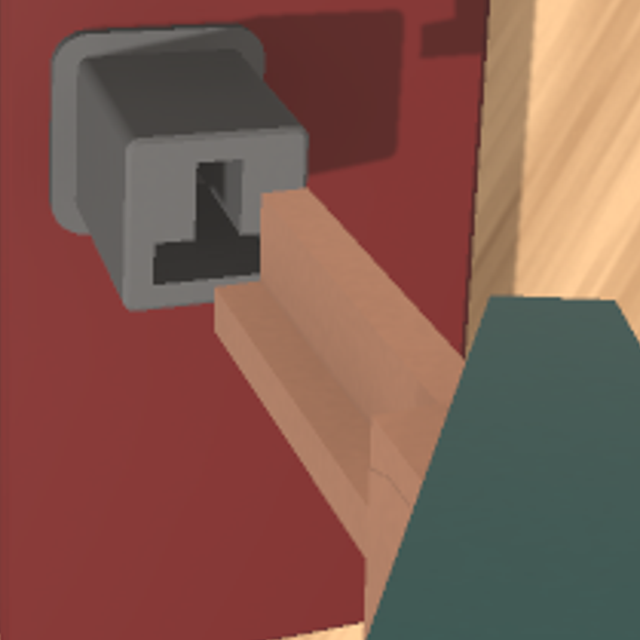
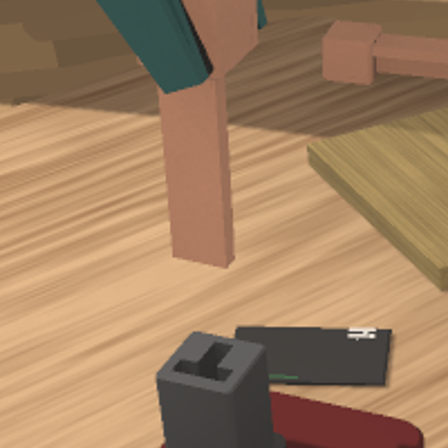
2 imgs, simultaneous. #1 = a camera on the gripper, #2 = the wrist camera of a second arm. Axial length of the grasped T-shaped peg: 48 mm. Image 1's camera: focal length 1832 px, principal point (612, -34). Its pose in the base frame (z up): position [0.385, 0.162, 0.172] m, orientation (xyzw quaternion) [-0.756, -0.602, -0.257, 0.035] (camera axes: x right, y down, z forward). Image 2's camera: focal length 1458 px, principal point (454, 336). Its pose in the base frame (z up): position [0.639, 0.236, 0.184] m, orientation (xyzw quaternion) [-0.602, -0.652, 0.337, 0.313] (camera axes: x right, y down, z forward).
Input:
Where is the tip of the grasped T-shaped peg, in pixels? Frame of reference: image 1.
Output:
(283, 255)

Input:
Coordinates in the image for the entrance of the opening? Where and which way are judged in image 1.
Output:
(218, 220)

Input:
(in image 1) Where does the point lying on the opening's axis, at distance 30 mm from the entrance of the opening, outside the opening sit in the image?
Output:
(334, 399)

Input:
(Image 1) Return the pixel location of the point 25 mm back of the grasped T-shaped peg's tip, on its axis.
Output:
(422, 428)

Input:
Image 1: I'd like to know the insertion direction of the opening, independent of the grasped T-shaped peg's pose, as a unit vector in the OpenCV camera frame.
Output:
[-0.43, -0.26, 0.87]

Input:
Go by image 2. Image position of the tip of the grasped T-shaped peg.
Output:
(212, 248)

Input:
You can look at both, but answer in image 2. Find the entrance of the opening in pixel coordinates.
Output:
(211, 359)

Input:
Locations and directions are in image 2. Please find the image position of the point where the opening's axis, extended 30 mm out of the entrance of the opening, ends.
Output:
(192, 202)

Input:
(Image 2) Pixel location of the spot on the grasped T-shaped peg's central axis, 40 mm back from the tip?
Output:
(196, 14)

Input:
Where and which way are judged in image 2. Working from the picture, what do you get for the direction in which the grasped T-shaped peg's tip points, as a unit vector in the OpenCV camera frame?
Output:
[-0.04, 0.81, 0.58]

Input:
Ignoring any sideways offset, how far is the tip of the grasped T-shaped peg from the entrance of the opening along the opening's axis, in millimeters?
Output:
18.7 mm

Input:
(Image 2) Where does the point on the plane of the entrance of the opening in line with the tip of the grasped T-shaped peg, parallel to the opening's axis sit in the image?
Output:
(222, 342)

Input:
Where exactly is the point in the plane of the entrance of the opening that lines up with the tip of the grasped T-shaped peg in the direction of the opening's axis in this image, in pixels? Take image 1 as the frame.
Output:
(215, 159)

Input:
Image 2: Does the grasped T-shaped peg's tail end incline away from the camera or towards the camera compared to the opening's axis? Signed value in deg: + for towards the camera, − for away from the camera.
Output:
+1

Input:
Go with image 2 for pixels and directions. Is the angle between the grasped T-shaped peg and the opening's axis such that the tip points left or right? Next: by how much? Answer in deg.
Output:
Left, 2°

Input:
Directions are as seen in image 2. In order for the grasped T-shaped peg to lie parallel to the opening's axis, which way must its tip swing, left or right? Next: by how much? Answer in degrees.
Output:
Right, 2°

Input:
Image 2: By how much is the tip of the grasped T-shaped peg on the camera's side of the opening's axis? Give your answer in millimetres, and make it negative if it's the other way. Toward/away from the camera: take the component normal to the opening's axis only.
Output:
-4.5

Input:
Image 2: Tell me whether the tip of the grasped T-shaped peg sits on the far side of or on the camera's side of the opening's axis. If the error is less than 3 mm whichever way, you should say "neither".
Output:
Far side
